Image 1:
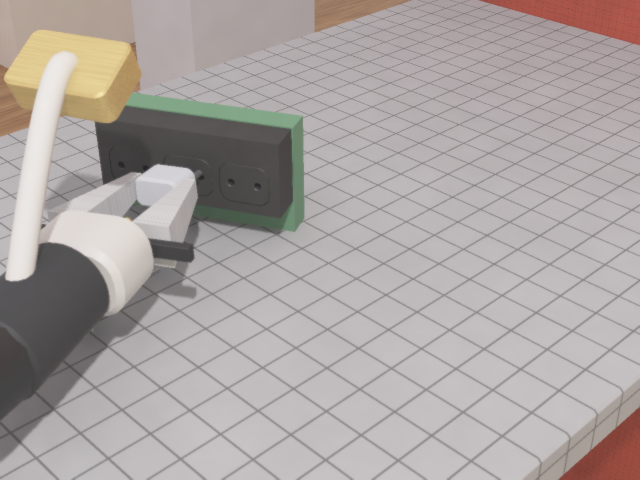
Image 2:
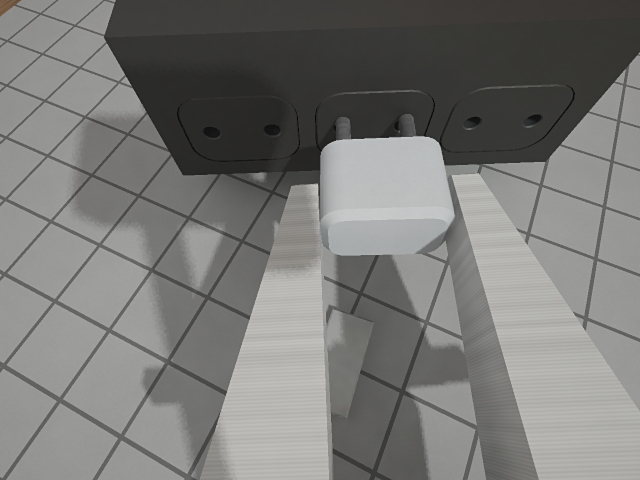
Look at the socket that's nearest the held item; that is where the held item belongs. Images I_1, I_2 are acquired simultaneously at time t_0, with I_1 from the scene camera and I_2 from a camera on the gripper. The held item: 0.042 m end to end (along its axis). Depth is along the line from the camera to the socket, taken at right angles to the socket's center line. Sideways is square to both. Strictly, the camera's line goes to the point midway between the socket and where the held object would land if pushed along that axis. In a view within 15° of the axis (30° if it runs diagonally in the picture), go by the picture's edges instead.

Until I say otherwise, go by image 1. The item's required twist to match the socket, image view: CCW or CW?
CW
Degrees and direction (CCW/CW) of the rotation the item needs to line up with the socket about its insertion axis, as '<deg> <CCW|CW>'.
3 CW
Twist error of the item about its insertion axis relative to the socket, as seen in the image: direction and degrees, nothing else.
counterclockwise 3°
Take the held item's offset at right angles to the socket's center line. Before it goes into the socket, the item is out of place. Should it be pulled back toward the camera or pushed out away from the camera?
Pushed out
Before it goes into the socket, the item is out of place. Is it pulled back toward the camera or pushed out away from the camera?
Pulled back
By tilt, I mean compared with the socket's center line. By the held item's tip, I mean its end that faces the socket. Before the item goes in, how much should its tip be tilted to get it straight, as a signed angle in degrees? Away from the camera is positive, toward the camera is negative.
-2°
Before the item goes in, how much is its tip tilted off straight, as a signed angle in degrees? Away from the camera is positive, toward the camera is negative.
+2°
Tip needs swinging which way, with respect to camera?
Toward the camera.
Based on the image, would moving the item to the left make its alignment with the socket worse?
Yes
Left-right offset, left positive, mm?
3 mm
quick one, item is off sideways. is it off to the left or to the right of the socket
to the left
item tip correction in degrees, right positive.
-5
